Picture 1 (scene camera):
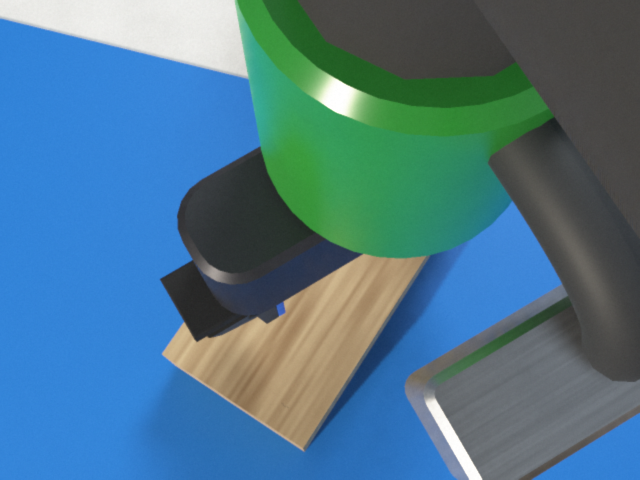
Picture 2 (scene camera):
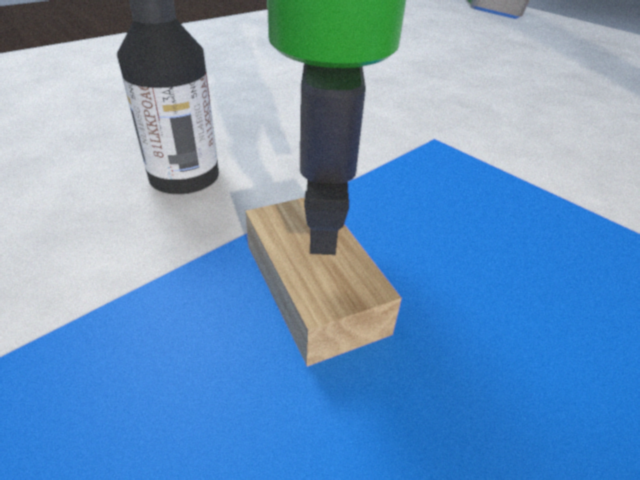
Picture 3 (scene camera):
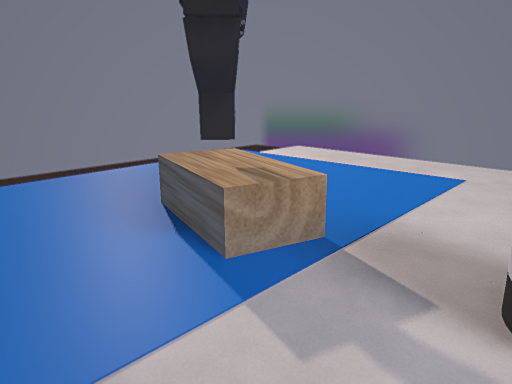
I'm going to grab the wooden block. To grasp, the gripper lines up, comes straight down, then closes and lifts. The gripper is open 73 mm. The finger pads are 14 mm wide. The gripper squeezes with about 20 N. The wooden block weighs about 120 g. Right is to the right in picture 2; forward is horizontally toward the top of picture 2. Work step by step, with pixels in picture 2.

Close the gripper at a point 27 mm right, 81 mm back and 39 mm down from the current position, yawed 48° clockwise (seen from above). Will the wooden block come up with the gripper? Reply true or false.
Open fingertips: [320, 401] and [416, 325]
Their height above the table: 14 mm
Way in: clear.
Between the pads: nothing. They close 3 mm to the side of it.
Answer: false
